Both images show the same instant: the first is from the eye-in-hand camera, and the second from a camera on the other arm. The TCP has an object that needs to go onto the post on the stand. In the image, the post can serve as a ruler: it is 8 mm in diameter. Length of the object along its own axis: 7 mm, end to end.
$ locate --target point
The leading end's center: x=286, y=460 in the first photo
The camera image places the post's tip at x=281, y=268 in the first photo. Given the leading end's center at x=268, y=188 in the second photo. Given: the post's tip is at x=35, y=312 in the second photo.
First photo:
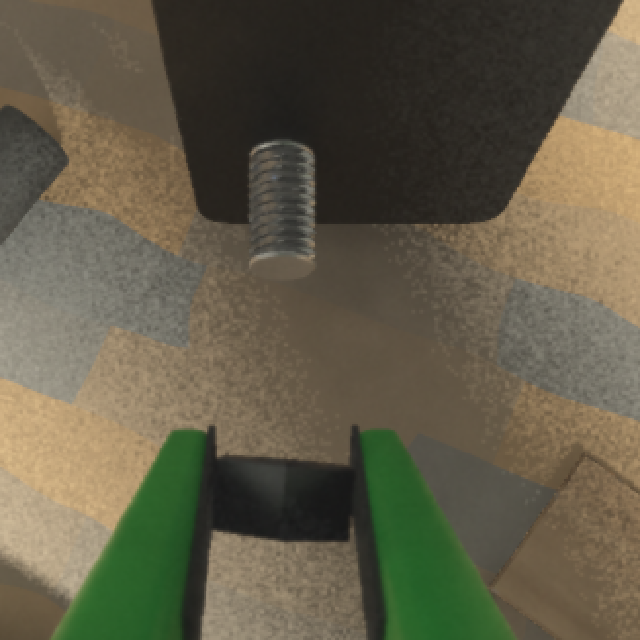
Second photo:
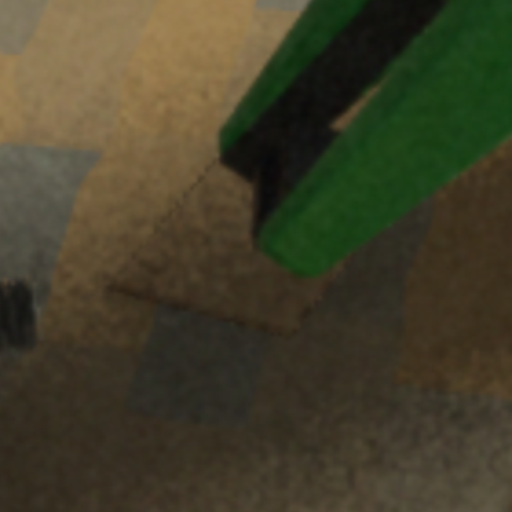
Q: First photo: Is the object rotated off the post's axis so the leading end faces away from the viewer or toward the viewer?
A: toward
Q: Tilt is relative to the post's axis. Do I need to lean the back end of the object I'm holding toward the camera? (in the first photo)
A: Yes.
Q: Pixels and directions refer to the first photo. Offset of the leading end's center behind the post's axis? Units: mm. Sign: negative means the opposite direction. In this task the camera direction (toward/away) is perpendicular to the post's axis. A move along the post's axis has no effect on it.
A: -11.5
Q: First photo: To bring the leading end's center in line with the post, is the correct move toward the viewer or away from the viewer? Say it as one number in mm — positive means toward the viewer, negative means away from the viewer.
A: -11.5
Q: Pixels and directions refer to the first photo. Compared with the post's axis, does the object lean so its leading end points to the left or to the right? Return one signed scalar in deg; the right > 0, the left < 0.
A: 4.8
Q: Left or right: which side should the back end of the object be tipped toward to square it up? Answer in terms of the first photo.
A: Right
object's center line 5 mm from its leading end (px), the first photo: x=281, y=513
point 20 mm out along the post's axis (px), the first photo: x=281, y=441
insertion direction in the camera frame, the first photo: [0.00, -0.98, 0.19]
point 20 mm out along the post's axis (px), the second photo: x=226, y=290
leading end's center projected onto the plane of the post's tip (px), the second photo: x=33, y=216
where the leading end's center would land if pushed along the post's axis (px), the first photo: x=286, y=225
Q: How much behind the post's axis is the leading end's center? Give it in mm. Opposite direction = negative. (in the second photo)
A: -6.1
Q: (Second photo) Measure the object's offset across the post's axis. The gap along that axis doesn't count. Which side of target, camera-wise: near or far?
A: Near.
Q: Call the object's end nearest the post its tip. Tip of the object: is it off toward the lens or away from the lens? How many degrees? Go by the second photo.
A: Toward the lens, 2.1°
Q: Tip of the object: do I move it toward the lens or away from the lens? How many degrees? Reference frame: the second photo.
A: Away from the lens, 2.1°
